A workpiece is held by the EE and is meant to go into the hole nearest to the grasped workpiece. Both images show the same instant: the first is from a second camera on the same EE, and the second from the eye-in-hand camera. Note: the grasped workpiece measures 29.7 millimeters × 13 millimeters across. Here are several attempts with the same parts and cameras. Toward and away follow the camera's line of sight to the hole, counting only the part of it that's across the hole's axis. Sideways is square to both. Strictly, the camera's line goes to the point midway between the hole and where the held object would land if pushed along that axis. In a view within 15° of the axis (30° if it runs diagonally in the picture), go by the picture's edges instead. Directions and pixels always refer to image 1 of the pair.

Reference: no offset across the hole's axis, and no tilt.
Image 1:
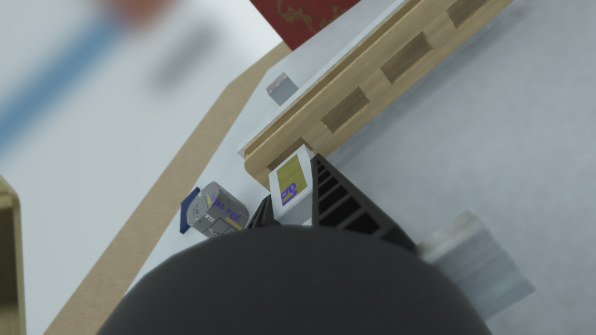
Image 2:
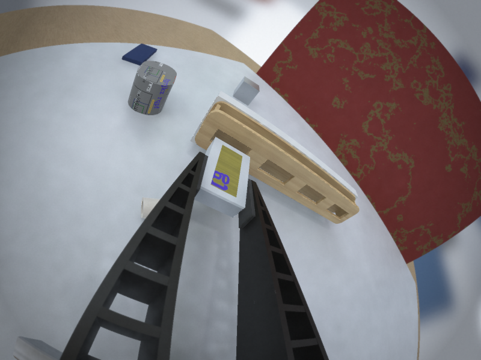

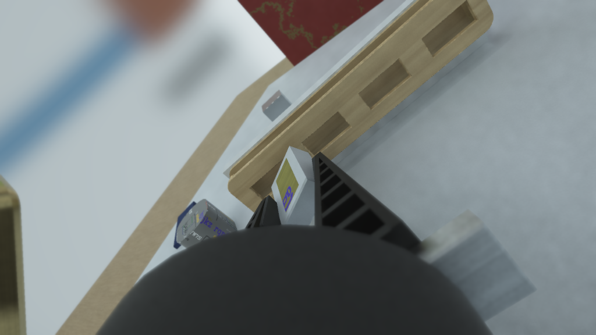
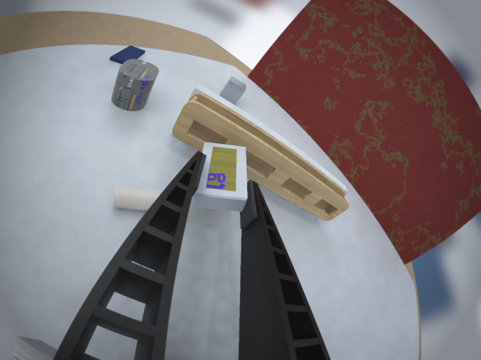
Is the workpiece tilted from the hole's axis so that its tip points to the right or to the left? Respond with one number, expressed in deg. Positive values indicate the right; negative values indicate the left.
-5
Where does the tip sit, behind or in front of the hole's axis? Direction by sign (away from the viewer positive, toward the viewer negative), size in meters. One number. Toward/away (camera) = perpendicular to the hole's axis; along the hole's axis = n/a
-0.0105
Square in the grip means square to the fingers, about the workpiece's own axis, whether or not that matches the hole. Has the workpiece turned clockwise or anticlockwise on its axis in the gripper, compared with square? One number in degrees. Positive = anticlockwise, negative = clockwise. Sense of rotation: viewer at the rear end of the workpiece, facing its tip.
24
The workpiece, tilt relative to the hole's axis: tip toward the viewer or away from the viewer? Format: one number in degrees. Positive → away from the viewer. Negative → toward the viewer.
3
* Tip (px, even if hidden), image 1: (289, 169)
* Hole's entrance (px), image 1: (273, 180)
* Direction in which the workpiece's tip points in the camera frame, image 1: [-0.19, -0.38, 0.91]
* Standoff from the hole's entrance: 0.0081 m

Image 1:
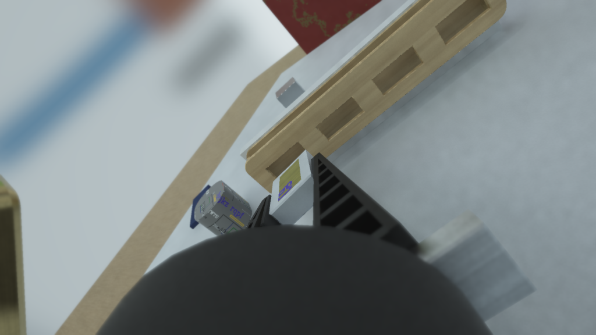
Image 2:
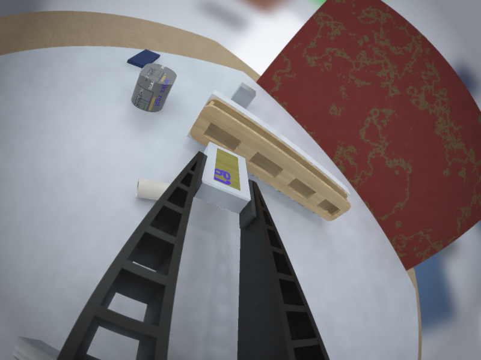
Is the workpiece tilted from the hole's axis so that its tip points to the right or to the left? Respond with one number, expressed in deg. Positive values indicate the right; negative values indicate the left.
2
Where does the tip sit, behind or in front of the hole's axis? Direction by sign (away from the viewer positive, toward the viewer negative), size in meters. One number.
-0.0037
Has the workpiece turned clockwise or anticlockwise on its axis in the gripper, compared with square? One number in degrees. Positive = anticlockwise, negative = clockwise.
4
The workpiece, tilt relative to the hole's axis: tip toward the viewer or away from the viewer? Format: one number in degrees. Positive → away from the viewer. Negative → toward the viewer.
11
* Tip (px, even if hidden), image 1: (296, 172)
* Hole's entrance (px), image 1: (288, 162)
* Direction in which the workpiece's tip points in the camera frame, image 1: [-0.02, -0.30, 0.95]
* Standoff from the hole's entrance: 0.0225 m

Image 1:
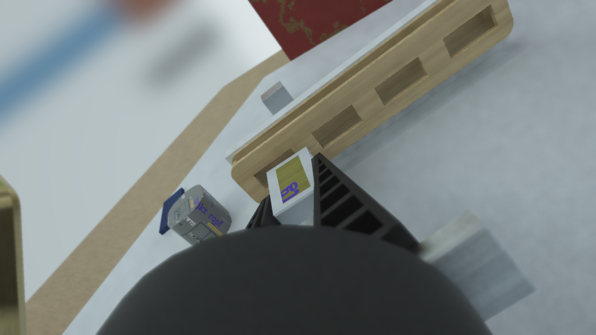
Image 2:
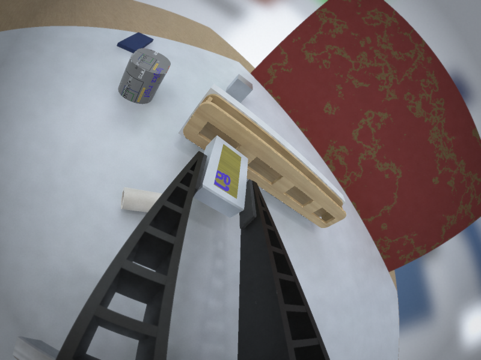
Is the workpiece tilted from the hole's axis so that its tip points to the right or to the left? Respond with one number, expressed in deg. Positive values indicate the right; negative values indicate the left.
-2
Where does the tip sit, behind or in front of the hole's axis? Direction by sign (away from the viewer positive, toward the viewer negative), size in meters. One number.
-0.0034
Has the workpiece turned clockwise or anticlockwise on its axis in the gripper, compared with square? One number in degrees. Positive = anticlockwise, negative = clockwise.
-9
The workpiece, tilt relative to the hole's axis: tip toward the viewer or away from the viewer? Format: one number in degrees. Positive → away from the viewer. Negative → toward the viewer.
0
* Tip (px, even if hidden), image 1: (291, 166)
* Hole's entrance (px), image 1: (278, 169)
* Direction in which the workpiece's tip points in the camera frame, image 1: [-0.15, -0.44, 0.89]
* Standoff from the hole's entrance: 0.0058 m

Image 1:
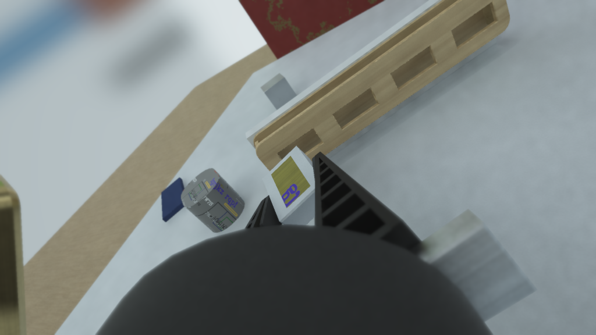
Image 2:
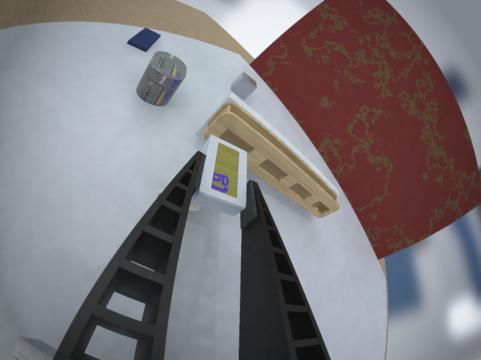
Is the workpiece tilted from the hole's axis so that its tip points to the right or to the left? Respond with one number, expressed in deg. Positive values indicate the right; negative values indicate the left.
-4
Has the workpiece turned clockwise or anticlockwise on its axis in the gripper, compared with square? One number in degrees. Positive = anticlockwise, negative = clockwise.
0
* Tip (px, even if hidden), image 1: (285, 167)
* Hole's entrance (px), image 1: (300, 148)
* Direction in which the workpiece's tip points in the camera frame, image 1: [-0.27, -0.42, 0.86]
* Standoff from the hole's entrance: 0.0222 m

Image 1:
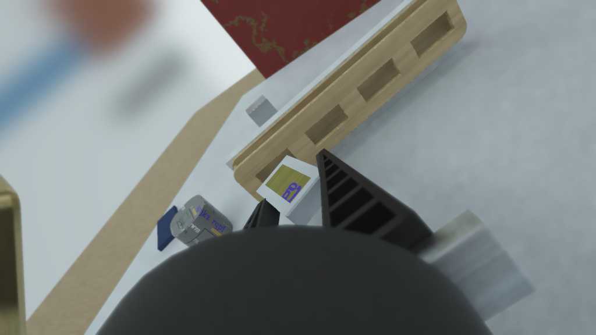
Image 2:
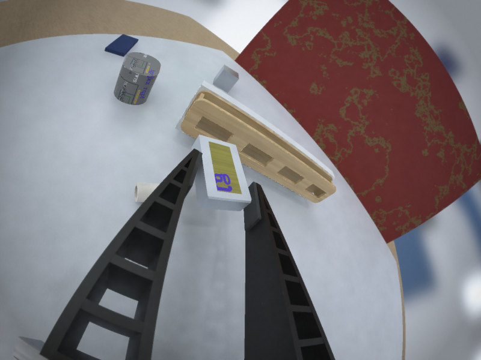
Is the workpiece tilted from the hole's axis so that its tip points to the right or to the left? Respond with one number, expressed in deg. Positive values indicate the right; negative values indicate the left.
-14
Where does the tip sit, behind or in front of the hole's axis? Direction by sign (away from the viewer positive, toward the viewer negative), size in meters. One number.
-0.0048
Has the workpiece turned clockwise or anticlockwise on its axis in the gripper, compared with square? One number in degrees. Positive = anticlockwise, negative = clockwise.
0
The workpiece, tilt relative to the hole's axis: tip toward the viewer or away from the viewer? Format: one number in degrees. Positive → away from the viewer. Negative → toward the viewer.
6
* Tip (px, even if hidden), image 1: (278, 179)
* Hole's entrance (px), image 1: (277, 168)
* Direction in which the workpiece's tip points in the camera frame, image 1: [-0.41, -0.19, 0.89]
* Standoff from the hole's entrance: 0.0248 m
